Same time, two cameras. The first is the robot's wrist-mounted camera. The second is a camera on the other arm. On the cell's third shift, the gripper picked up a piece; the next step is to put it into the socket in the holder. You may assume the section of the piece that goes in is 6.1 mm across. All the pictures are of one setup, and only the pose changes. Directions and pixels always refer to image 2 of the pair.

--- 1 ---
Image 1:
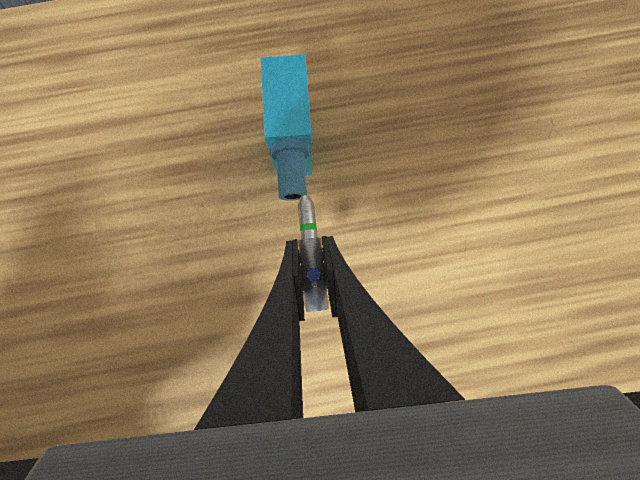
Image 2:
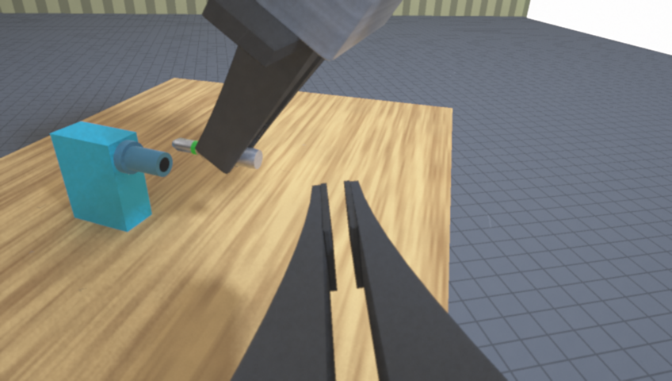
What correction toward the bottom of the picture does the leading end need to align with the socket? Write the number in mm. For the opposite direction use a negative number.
10.1
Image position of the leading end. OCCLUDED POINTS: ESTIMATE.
(174, 143)
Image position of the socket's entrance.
(164, 164)
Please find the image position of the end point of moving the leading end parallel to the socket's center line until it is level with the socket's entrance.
(168, 142)

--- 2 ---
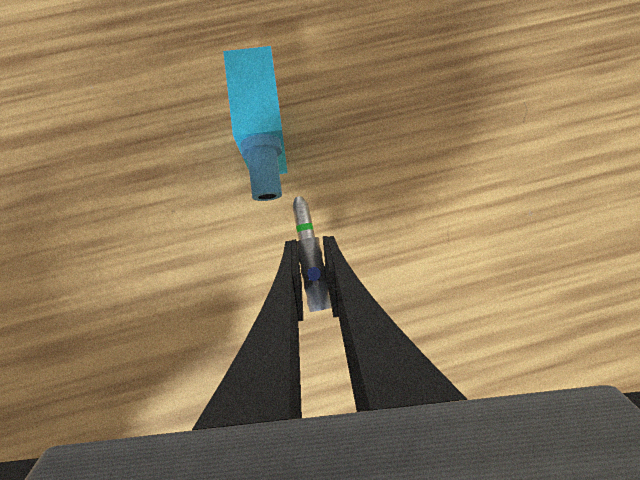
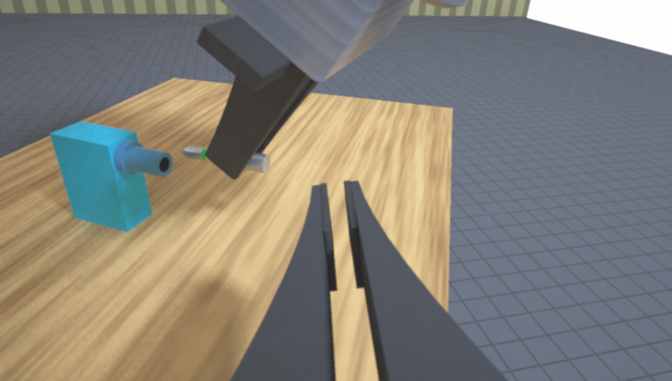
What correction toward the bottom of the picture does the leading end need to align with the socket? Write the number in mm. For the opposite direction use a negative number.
7.9
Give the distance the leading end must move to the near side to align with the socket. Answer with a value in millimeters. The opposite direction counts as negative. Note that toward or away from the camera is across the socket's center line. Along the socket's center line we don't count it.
8.6
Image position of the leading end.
(184, 151)
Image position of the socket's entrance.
(164, 164)
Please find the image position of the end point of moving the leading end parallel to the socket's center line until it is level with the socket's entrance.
(179, 150)

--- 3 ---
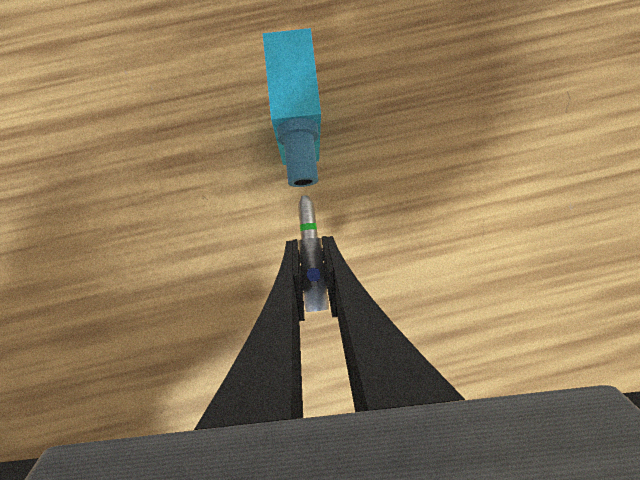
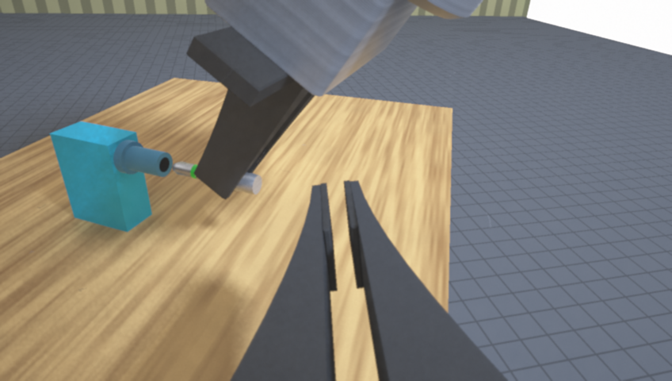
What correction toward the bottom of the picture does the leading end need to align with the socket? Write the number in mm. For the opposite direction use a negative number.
0.0
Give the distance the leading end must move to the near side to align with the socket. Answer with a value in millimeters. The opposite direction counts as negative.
0.0
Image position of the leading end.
(174, 166)
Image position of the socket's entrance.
(164, 164)
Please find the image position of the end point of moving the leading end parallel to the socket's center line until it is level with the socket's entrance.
(164, 164)

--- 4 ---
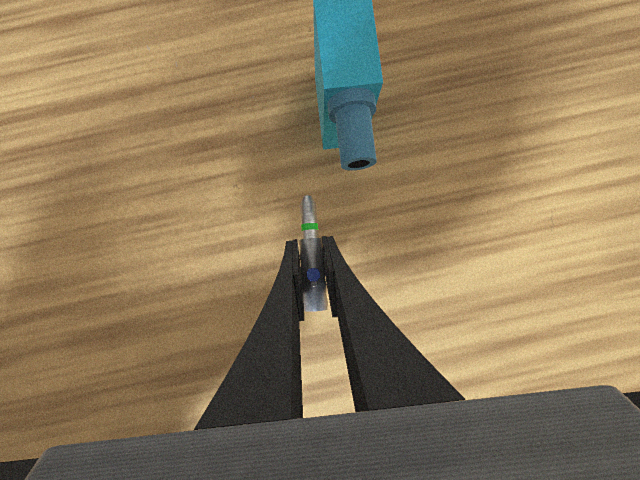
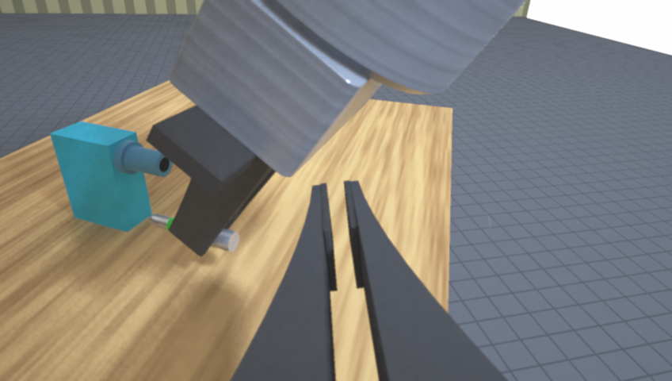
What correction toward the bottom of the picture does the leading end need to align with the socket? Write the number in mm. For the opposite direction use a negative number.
-24.1
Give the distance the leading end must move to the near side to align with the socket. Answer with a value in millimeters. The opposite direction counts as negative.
-3.9
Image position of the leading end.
(151, 218)
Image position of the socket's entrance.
(164, 164)
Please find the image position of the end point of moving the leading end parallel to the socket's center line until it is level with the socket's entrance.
(144, 216)
